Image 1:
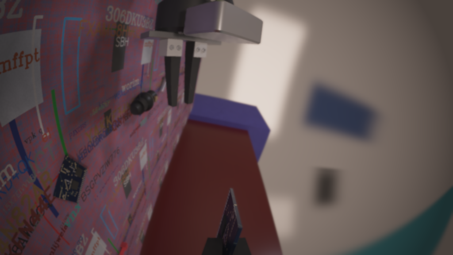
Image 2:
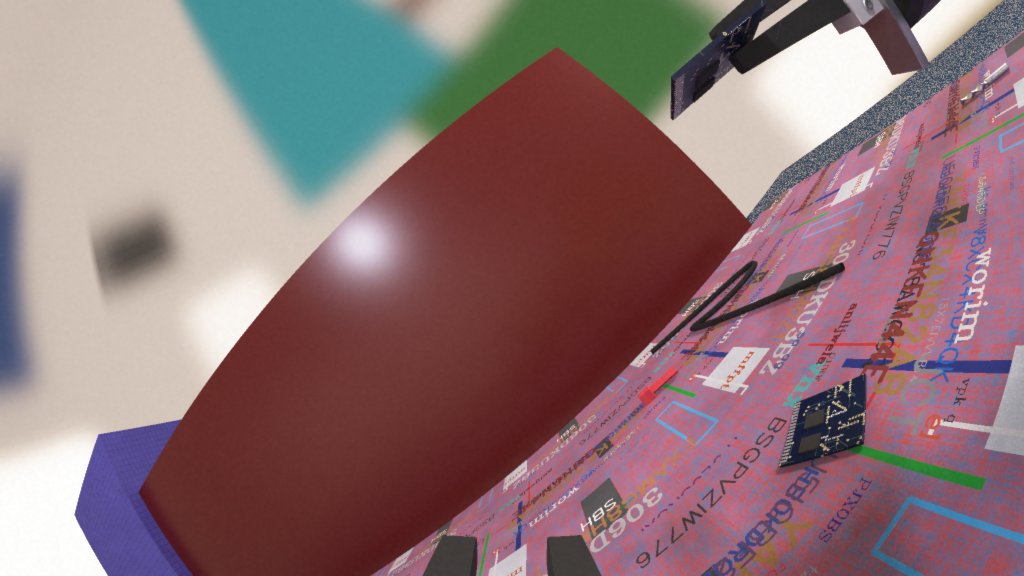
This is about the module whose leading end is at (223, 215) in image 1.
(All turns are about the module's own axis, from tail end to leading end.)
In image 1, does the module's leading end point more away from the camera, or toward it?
Away

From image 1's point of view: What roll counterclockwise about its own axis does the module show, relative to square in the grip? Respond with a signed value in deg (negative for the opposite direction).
-14.0

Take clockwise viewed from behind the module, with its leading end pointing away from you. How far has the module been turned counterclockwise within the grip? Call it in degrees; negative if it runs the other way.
-14.0
